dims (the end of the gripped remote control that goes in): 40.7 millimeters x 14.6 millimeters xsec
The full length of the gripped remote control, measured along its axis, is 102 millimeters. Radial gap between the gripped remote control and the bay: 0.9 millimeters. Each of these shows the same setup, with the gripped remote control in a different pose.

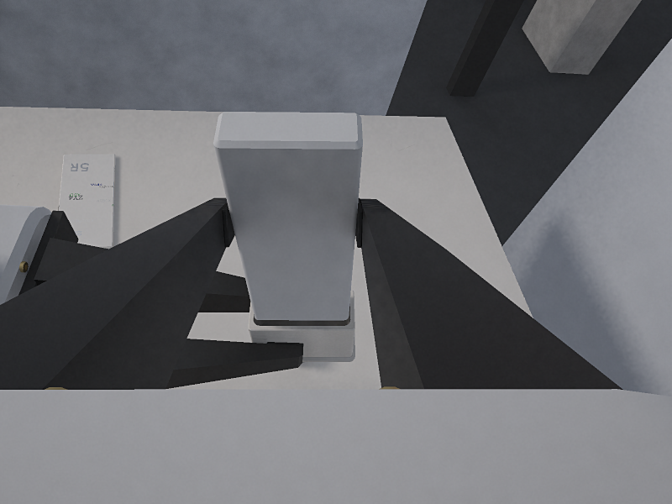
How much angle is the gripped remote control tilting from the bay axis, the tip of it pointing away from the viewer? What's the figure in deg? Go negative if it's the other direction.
0.0
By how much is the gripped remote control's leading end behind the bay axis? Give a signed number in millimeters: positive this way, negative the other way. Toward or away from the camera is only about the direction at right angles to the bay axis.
0.0
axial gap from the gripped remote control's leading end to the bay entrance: 2.1 mm

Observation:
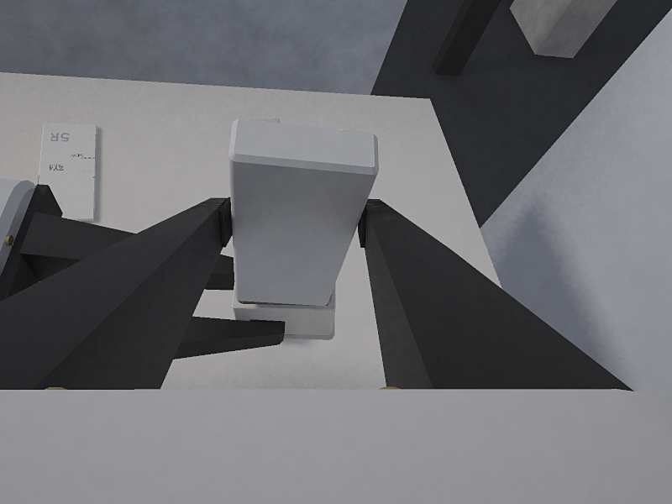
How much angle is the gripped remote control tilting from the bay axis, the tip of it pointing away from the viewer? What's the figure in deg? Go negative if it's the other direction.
5.5
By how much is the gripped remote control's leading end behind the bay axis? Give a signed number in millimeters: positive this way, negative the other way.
-2.7
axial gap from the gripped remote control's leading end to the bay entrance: 4.6 mm

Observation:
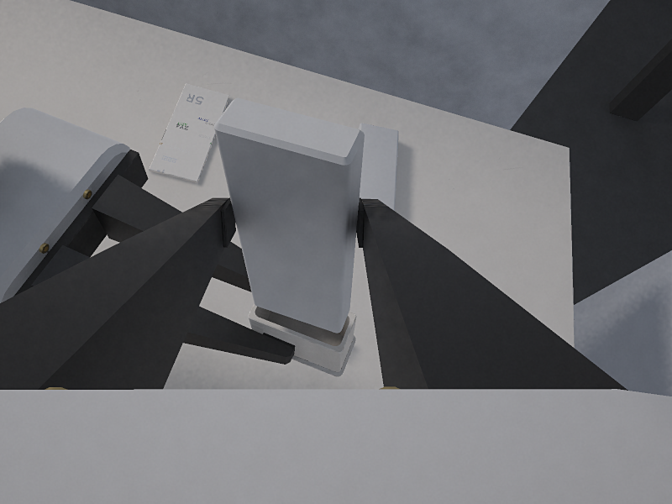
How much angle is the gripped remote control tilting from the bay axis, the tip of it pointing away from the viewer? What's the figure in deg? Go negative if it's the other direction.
-4.8
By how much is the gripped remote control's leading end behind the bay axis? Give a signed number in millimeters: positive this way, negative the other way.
-0.6
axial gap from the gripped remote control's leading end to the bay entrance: 11.1 mm

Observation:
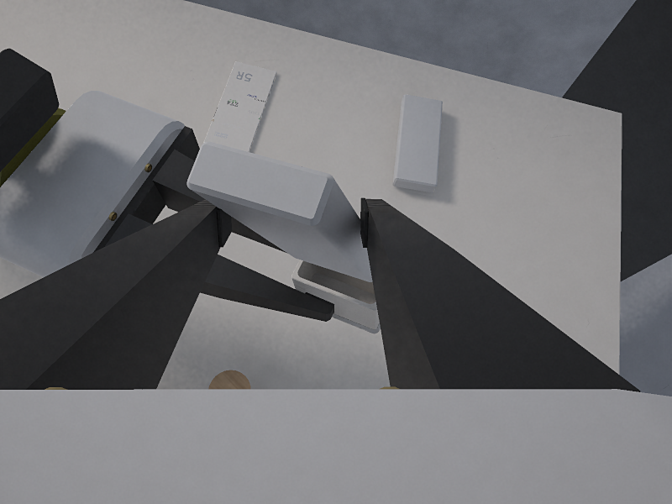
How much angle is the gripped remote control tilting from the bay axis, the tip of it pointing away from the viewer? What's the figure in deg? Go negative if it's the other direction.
14.3
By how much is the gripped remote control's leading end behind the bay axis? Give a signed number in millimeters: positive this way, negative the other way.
-0.3
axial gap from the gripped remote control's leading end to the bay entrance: 23.7 mm

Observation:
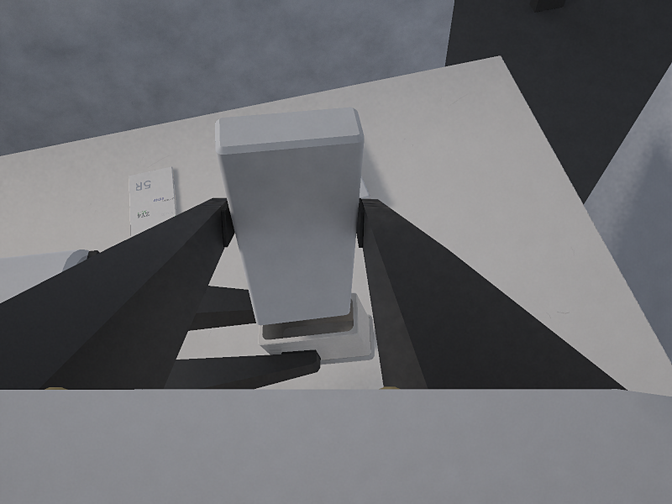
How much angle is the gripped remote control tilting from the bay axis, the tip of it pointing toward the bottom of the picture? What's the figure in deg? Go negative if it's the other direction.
5.2
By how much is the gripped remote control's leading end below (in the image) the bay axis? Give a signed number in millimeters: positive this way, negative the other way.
-2.3
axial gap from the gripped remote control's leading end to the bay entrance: 7.8 mm

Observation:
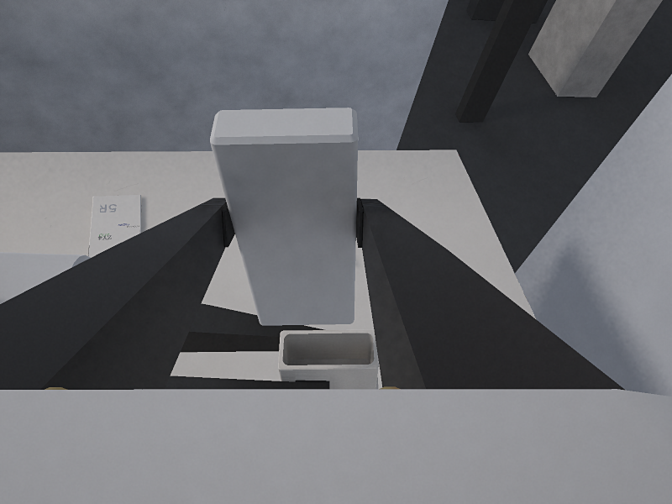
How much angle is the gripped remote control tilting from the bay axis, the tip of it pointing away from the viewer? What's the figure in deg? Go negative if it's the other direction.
0.3
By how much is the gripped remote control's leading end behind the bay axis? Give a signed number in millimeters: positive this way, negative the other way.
5.5
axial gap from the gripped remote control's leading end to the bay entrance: 25.7 mm

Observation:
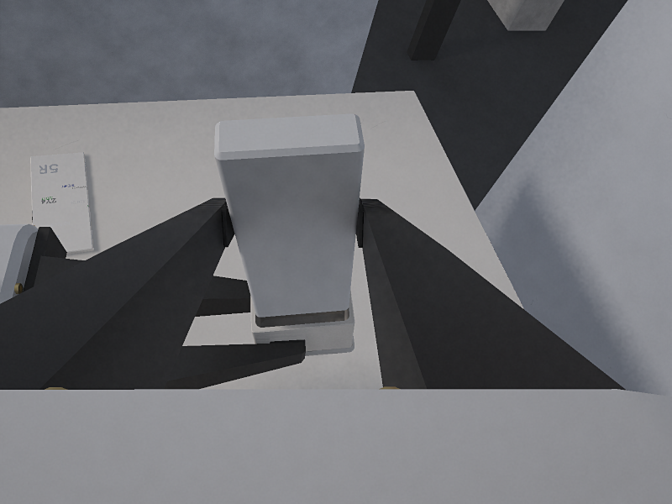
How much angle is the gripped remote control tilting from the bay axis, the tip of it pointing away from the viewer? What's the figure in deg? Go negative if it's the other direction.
-0.1
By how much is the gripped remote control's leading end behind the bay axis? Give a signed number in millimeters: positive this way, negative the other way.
0.1
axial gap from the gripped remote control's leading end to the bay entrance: 7.3 mm

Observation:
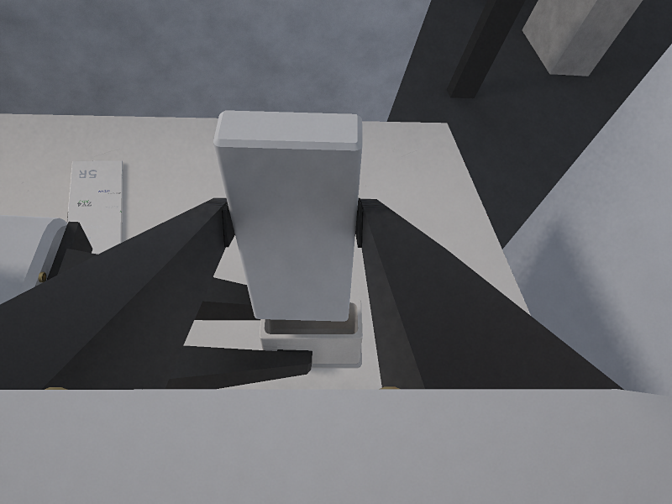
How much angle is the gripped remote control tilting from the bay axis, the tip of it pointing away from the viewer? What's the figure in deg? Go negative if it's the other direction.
0.0
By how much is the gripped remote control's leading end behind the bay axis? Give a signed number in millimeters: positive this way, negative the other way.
-0.3
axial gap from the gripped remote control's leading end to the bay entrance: 11.5 mm
